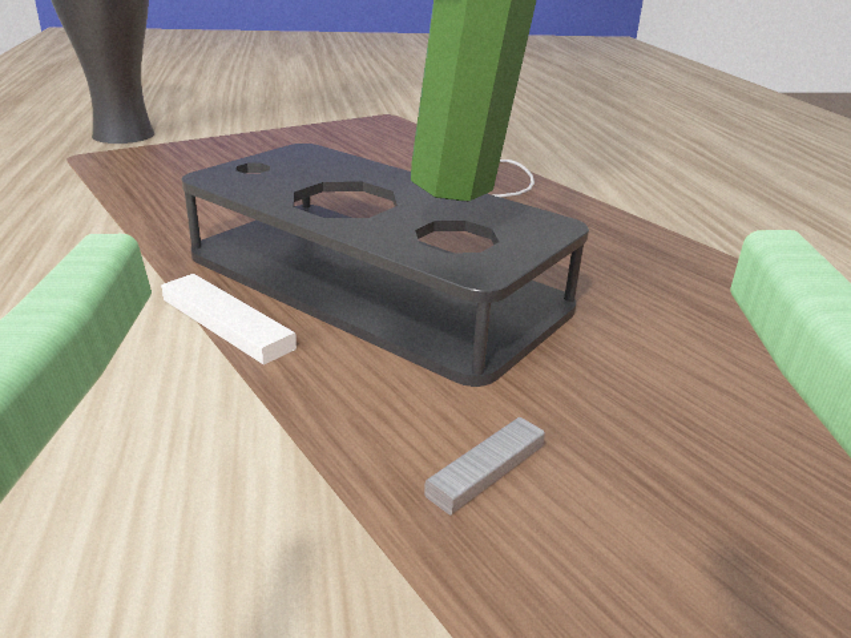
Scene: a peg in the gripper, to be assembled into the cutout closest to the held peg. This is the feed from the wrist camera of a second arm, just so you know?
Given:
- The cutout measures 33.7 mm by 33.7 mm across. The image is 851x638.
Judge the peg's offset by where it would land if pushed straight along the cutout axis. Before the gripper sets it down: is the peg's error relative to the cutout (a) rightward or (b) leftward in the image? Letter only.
b
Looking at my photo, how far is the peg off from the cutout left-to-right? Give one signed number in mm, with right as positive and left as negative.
-3.8 mm
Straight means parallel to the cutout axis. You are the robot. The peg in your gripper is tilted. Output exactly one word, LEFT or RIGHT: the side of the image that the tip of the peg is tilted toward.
LEFT
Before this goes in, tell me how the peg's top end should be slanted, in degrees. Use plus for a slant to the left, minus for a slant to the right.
+6°
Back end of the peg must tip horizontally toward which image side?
Left
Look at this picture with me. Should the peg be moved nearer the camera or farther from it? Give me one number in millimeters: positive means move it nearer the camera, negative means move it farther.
+2.8 mm
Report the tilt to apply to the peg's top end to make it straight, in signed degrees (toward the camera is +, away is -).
-12°
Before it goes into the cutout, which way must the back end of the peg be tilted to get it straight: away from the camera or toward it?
The back end must be tilted 12° away from the camera.
